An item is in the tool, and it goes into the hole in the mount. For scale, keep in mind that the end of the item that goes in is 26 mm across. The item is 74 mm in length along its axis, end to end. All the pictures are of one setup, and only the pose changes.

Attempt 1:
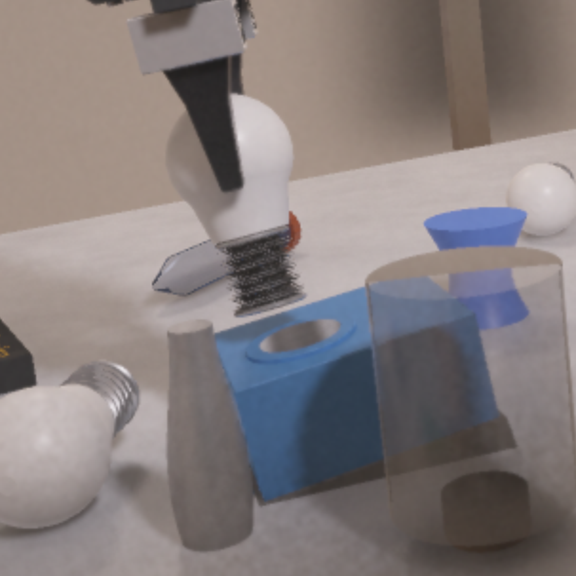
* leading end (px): (271, 307)
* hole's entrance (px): (300, 335)

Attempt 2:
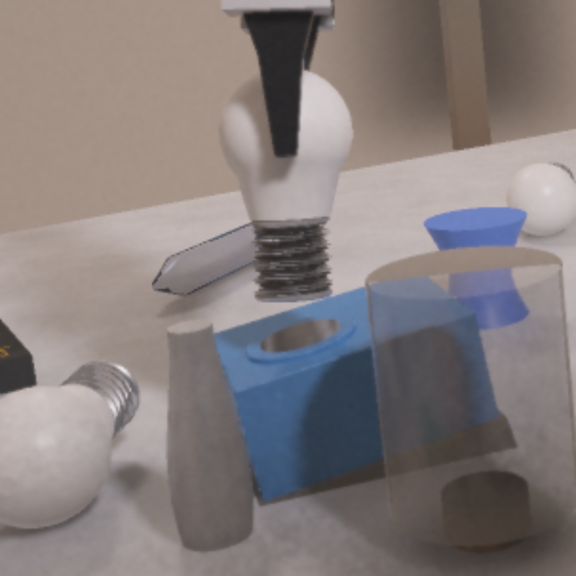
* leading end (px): (294, 297)
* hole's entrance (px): (300, 335)

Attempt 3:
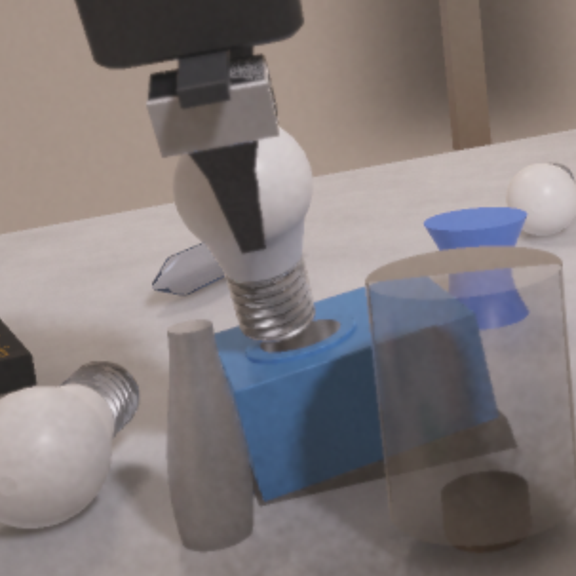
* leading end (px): (278, 319)
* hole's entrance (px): (300, 335)

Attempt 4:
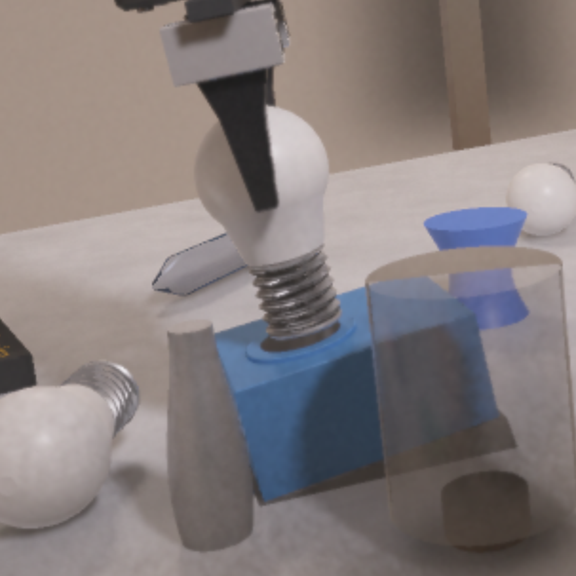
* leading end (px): (305, 325)
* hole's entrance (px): (300, 335)

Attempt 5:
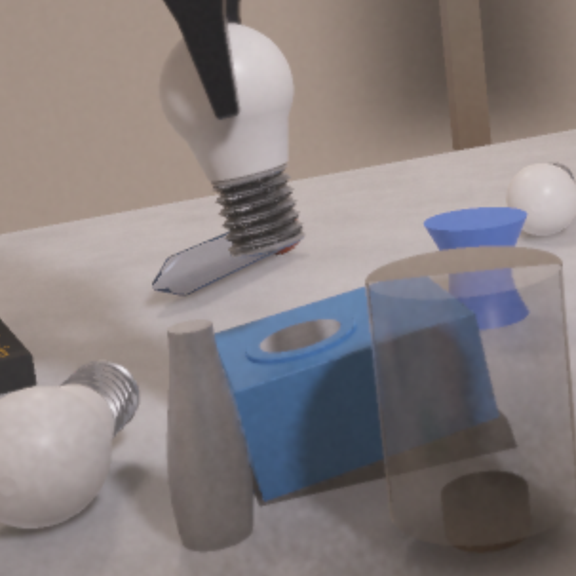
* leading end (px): (268, 246)
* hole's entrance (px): (300, 335)

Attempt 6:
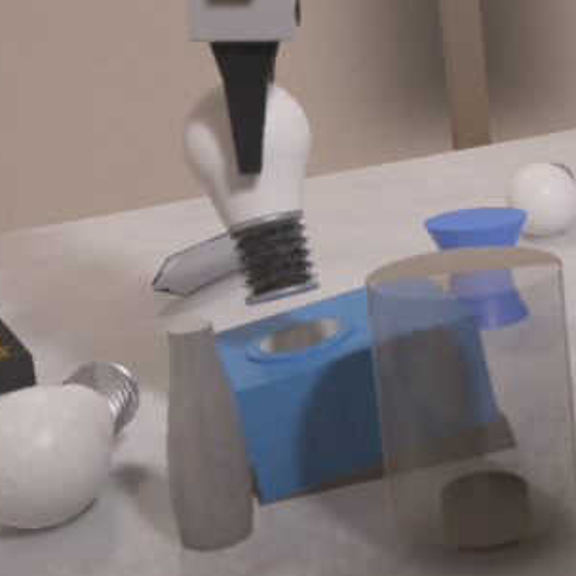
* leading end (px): (283, 296)
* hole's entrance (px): (300, 335)

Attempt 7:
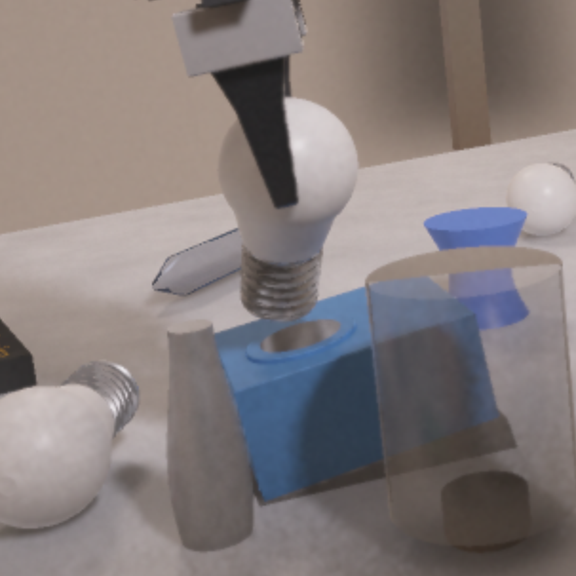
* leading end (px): (279, 298)
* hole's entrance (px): (300, 335)

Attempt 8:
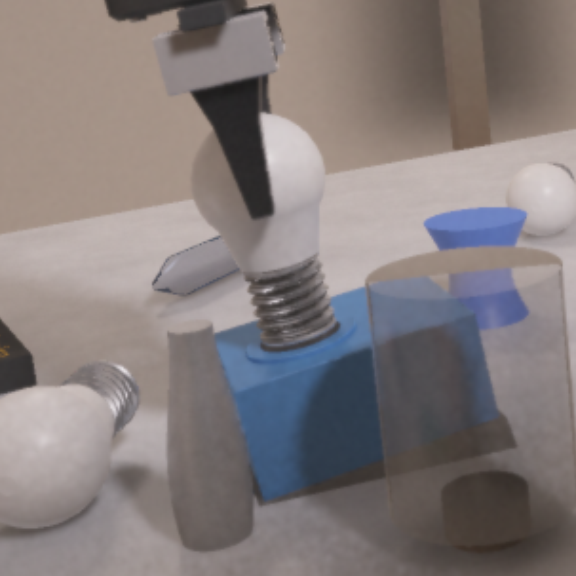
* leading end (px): (299, 332)
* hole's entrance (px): (300, 335)
